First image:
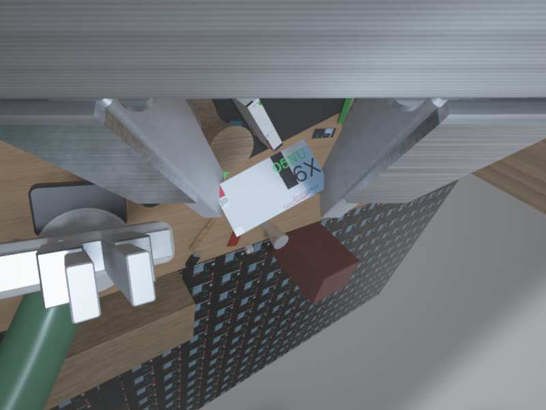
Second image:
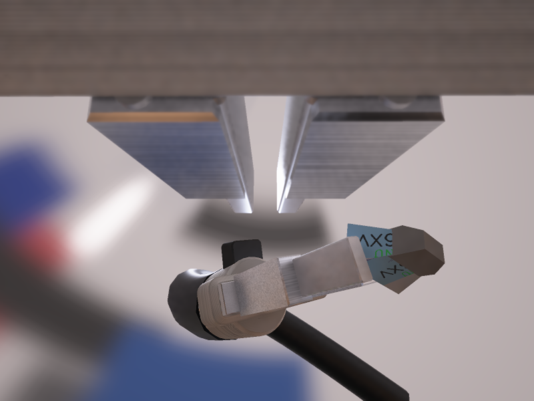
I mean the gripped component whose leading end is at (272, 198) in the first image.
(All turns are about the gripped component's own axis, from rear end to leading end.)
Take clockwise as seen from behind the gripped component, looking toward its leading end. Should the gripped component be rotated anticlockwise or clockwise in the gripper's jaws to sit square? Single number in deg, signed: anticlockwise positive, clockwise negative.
-29
